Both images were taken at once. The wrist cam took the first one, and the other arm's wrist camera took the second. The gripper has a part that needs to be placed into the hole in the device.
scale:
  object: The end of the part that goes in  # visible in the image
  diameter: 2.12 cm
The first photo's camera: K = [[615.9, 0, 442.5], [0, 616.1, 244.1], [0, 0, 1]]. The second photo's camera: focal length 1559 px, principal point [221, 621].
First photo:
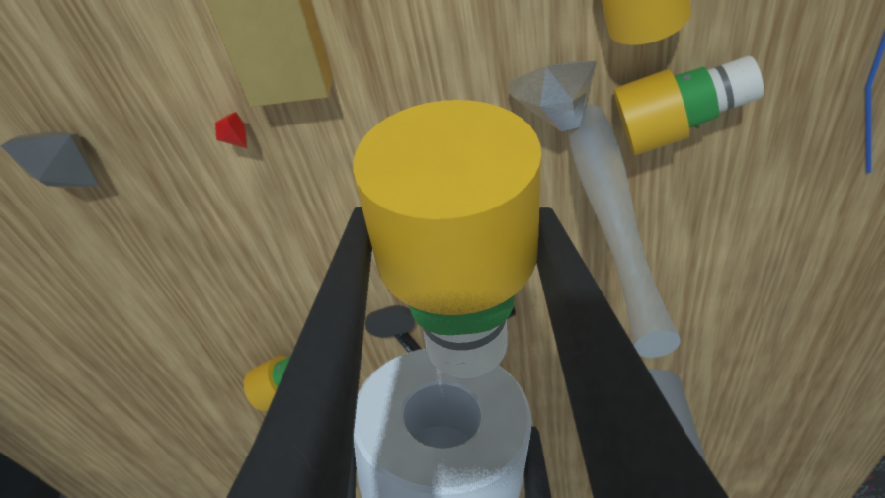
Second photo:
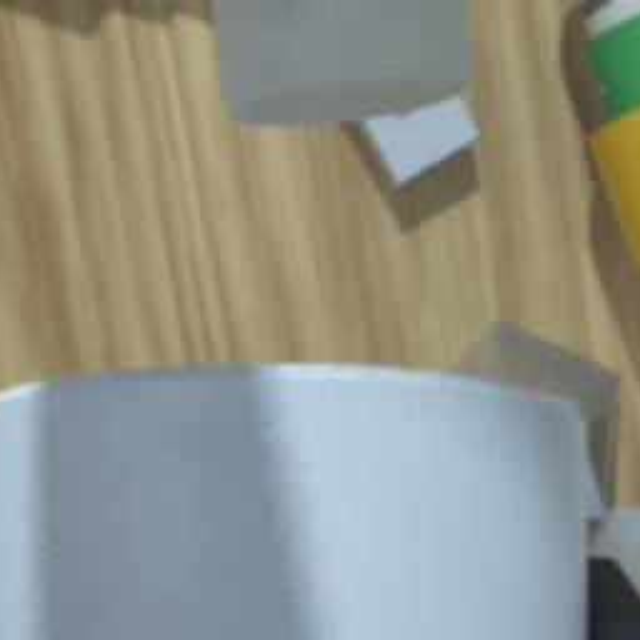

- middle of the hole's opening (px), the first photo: [442, 412]
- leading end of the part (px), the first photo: [466, 344]
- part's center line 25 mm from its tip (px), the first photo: [460, 283]
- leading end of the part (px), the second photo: [346, 103]
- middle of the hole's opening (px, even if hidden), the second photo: [276, 417]
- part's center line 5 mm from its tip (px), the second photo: [340, 42]
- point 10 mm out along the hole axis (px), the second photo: [277, 299]
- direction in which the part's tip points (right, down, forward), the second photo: [0.10, 0.98, 0.15]
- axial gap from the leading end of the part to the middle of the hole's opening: 26.9 mm
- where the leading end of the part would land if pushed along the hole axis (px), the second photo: [343, 419]
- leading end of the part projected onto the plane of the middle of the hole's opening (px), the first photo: [462, 411]

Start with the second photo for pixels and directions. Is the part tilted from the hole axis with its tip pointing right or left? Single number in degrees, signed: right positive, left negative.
5.9

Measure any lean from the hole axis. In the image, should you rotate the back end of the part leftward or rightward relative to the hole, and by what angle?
Rightward, 5.9°

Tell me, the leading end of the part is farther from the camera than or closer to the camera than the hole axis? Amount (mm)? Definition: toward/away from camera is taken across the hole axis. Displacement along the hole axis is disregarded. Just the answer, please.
1.0 mm farther

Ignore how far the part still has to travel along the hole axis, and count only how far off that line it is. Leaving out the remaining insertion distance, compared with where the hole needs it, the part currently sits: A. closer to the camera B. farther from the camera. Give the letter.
B

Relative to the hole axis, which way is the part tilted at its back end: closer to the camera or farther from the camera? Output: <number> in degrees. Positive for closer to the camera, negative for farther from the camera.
10.6

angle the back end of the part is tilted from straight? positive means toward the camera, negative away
+10.6°
